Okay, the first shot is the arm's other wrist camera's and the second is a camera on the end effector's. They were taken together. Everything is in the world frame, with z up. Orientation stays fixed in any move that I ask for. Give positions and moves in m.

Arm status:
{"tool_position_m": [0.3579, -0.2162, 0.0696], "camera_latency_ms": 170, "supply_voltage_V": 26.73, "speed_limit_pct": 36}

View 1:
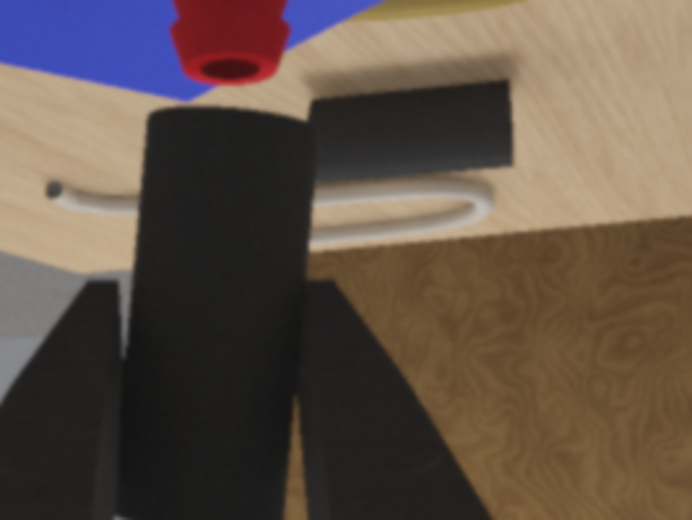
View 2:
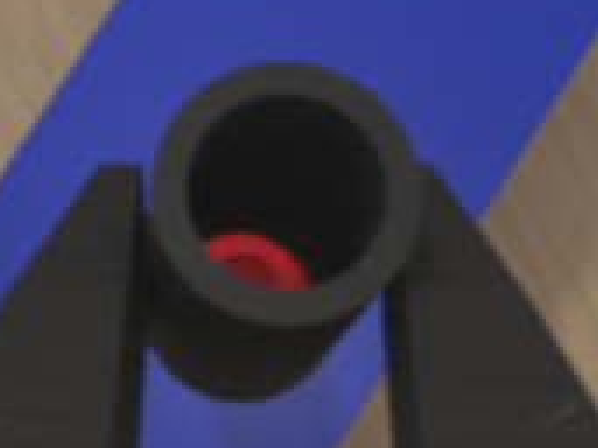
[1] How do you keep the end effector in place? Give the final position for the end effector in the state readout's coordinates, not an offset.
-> [0.3579, -0.2162, 0.0696]
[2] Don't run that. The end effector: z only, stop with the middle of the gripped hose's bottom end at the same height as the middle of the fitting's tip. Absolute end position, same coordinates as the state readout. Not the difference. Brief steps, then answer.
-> Now at [0.3579, -0.2162, 0.0696]
Move by [0.0000, 0.0000, -0.0068]
x: 0.3579 + 0.0000 = 0.3579
y: -0.2162 + 0.0000 = -0.2162
z: 0.0696 - 0.0068 = 0.0628
Answer: [0.3579, -0.2162, 0.0628]
